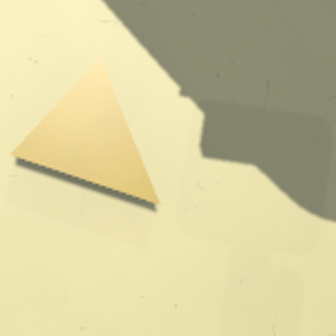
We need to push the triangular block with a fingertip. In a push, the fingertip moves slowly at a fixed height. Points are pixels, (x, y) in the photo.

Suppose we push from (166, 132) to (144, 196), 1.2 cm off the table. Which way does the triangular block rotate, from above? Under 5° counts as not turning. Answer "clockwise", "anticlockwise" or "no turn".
clockwise
